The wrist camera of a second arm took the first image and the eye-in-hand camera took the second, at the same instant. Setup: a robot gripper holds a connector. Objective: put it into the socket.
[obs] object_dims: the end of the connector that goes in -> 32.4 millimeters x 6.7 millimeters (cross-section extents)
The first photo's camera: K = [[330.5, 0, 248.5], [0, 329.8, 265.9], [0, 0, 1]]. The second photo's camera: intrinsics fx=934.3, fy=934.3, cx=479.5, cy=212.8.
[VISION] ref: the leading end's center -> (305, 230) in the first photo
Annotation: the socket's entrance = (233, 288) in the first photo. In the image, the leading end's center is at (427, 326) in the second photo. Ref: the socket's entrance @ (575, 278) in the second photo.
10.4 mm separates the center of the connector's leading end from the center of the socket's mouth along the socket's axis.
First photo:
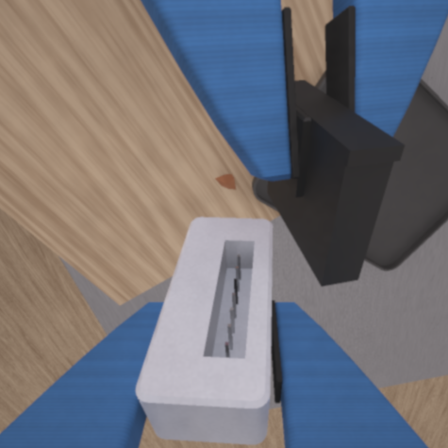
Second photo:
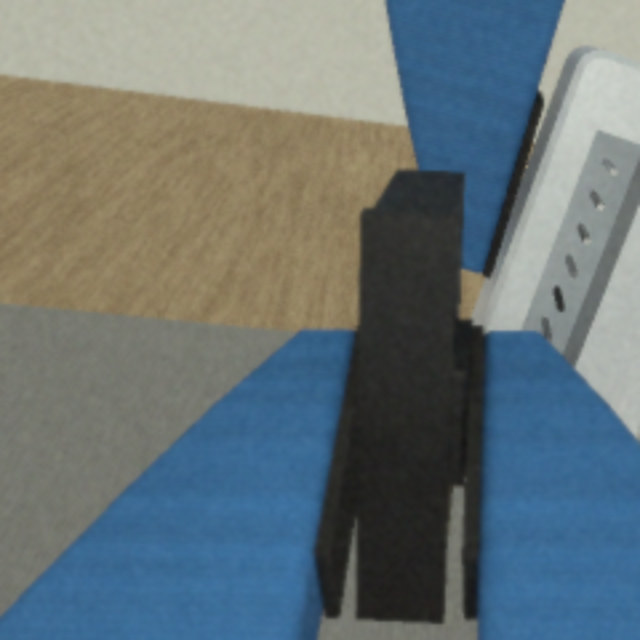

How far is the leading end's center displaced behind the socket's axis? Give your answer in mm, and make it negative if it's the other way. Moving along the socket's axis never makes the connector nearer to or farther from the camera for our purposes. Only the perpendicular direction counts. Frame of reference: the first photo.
7.5
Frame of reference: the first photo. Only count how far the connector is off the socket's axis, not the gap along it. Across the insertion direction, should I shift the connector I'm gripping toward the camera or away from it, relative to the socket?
I should shift it toward the camera.
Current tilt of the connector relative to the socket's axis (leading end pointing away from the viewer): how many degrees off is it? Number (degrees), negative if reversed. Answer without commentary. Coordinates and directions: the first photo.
-1
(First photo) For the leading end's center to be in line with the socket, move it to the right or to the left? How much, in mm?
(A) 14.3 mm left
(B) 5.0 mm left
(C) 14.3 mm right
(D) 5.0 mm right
A
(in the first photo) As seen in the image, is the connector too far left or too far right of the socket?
Too far right
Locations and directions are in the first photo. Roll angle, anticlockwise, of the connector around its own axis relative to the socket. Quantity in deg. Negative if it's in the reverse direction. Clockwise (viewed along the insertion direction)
17
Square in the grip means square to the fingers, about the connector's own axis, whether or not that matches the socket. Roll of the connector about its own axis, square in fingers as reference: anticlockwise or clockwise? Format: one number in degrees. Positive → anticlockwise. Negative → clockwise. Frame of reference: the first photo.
-2
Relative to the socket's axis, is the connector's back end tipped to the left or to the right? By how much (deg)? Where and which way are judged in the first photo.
0 deg
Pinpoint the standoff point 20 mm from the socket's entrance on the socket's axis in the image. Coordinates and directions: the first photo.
(228, 207)
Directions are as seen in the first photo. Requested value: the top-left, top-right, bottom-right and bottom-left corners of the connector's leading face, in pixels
(267, 193), (294, 190), (357, 281), (321, 288)
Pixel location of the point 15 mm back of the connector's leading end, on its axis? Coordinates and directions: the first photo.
(314, 159)
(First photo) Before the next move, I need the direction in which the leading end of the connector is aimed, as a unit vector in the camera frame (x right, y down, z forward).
[0.00, 0.75, 0.66]
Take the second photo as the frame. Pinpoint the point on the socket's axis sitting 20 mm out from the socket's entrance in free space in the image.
(594, 338)
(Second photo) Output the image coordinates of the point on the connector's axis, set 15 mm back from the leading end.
(413, 384)
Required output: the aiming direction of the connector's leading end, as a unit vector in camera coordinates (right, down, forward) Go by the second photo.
[0.02, -0.22, 0.98]
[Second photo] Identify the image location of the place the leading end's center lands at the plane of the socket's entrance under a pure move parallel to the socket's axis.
(433, 296)
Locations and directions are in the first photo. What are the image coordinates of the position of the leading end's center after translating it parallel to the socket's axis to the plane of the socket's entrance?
(300, 267)
